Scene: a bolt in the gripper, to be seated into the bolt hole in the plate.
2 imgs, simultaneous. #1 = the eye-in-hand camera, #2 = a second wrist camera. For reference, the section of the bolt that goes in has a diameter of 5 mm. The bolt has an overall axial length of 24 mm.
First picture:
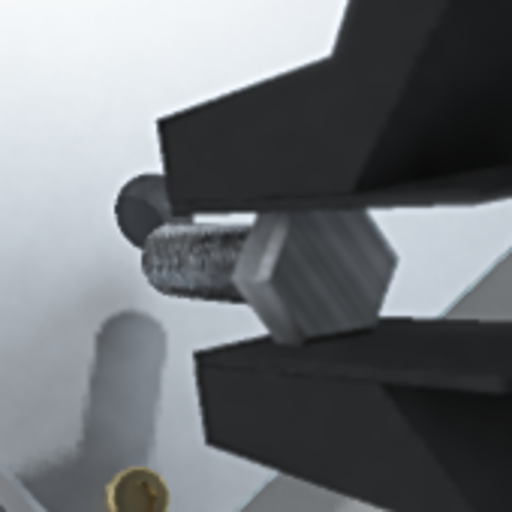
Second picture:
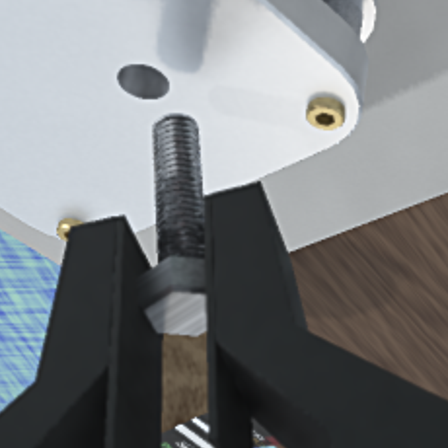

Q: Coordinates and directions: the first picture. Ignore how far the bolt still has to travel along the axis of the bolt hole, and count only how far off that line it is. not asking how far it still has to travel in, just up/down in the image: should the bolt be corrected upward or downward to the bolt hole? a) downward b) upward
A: b
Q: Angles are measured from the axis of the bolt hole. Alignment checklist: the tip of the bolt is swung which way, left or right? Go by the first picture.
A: left
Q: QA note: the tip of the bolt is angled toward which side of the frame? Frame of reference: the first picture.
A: Left
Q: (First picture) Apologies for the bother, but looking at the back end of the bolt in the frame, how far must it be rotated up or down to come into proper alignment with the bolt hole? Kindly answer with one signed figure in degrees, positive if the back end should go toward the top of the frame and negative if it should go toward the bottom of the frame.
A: +13°
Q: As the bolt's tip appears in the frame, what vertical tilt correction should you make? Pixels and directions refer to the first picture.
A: Tip tilted down
